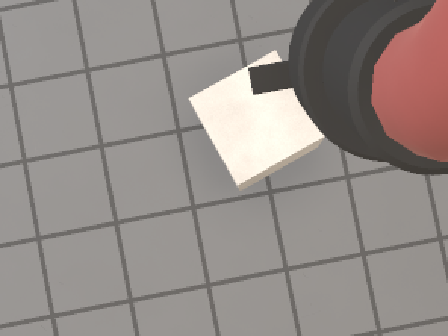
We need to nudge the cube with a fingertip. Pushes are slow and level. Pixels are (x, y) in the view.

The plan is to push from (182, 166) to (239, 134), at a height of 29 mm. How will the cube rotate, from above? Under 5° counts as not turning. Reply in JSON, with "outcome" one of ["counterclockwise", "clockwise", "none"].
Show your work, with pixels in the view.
In the view, it goes mostly right.
The center of mass is at (256, 124).
The push's line passes through the center of mass.
Pushing right, through the center of mass, slides it with almost no turn.
Answer: {"outcome": "none"}
